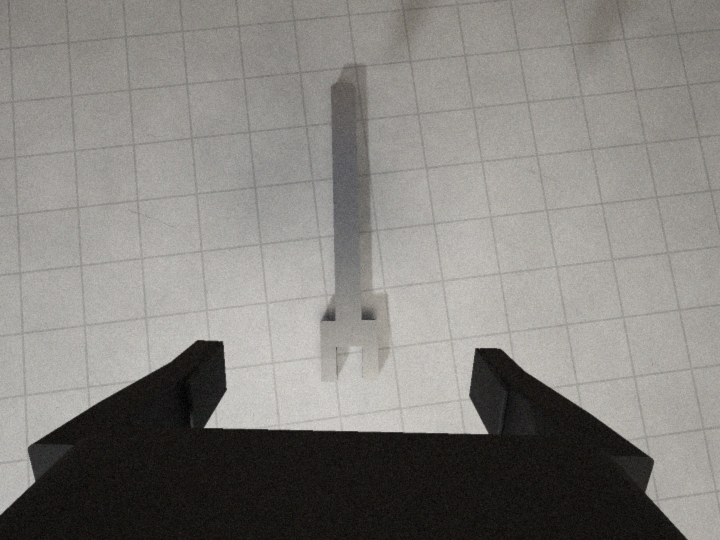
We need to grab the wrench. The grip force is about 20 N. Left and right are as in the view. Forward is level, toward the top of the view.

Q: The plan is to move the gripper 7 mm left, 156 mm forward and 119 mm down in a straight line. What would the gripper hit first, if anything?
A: The table
